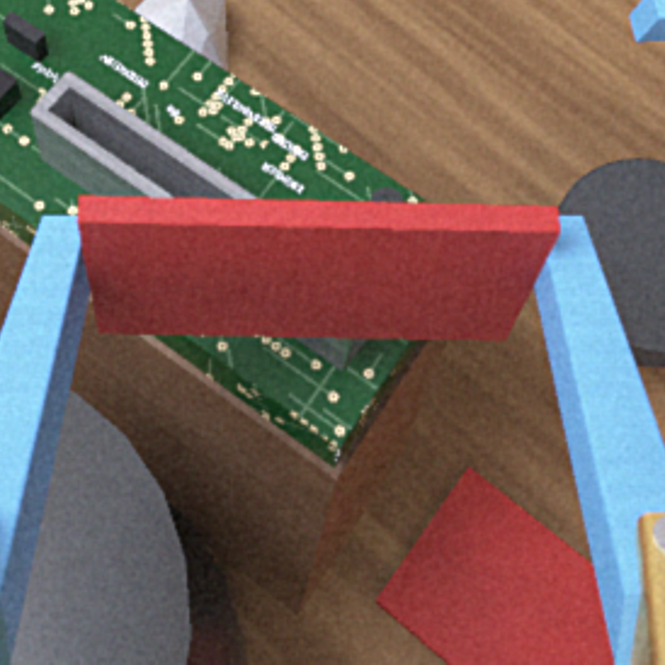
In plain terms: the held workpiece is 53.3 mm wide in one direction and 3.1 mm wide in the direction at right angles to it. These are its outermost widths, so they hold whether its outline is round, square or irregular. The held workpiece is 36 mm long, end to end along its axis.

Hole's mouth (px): [202, 196]
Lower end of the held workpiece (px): [303, 326]
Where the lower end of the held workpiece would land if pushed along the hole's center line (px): [299, 356]

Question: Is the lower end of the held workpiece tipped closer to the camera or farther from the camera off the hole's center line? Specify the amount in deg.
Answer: 0 degrees

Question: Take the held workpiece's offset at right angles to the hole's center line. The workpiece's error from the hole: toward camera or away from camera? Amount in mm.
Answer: Toward camera, 23 mm.

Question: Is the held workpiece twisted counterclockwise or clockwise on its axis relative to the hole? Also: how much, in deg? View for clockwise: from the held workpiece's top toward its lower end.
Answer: 35 degrees counterclockwise
